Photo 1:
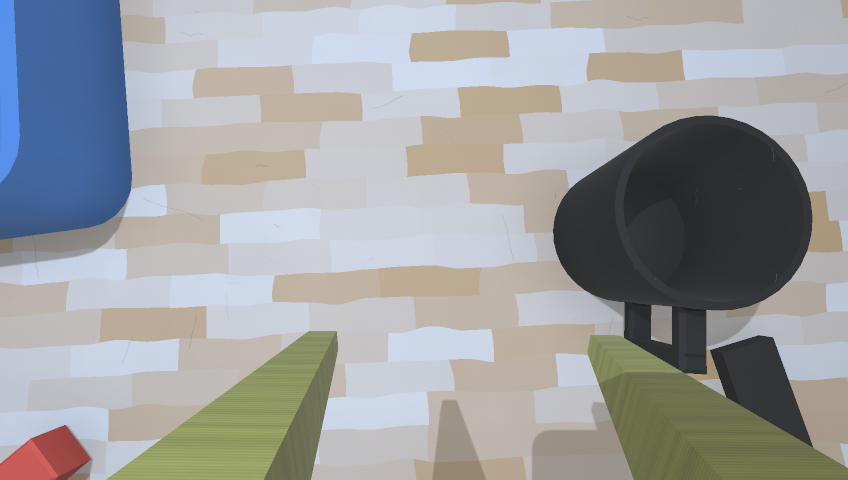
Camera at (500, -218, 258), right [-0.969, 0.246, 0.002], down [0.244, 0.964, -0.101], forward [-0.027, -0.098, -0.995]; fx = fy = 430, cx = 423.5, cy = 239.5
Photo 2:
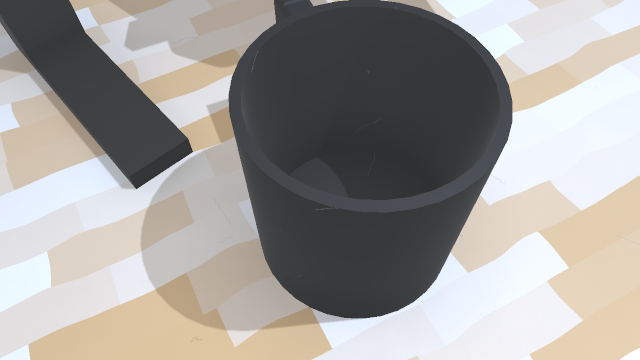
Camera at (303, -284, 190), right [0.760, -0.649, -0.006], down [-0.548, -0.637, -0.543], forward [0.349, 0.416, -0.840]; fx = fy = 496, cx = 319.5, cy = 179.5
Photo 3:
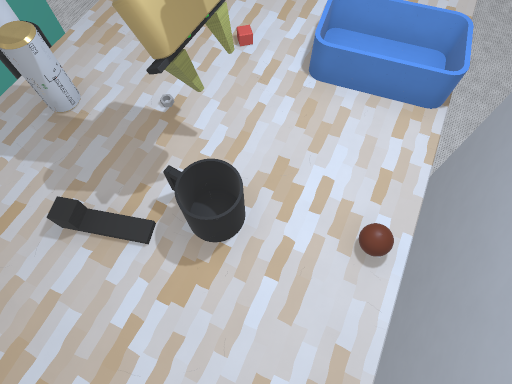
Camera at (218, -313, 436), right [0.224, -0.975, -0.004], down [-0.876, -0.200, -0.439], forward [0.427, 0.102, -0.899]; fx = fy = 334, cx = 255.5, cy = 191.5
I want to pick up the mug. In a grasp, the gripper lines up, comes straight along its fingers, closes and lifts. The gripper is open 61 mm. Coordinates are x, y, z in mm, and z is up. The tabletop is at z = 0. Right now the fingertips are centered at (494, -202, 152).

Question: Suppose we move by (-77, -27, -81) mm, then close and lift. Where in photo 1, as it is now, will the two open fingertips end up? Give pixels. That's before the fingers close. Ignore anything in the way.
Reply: (529, 211) and (667, 213)

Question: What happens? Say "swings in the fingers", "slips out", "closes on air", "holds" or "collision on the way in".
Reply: holds

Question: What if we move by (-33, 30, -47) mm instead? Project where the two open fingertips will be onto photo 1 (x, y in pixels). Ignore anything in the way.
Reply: (478, 383) and (654, 386)

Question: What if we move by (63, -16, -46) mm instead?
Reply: (176, 323) and (351, 325)

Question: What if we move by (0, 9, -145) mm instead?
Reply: (390, 322) and (496, 324)
